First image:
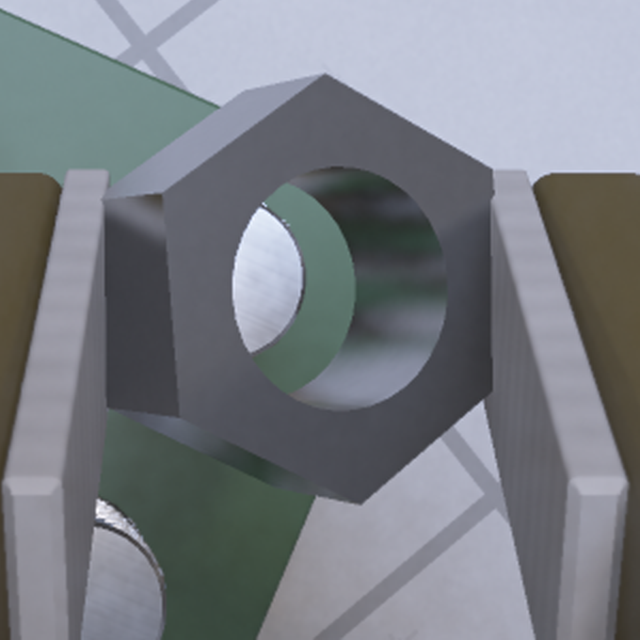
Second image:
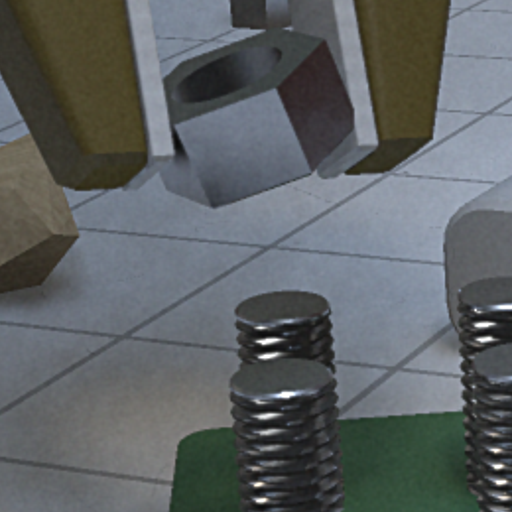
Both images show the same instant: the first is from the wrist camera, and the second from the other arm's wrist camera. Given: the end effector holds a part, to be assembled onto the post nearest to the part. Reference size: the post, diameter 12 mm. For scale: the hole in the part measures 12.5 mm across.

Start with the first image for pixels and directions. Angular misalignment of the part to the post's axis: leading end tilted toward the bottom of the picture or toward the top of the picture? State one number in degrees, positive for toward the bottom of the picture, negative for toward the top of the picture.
-1
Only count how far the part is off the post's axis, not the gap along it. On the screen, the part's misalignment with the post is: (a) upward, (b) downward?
(b) downward
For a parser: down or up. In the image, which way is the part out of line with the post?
down
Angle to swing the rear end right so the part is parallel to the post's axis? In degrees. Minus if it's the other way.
-19
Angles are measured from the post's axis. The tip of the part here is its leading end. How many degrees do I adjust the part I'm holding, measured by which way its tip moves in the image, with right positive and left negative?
19°
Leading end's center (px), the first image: (257, 288)
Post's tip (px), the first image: (223, 277)
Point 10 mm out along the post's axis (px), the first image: (240, 273)
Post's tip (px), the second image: (280, 375)
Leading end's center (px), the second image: (263, 158)
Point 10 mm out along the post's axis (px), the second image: (273, 290)
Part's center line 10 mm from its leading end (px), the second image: (227, 76)
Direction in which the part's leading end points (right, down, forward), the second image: [0.32, 0.82, 0.48]
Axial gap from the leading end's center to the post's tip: 25 mm
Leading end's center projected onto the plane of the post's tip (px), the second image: (281, 371)
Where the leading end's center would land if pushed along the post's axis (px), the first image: (213, 296)
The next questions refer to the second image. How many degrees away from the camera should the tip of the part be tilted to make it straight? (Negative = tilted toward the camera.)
-6°
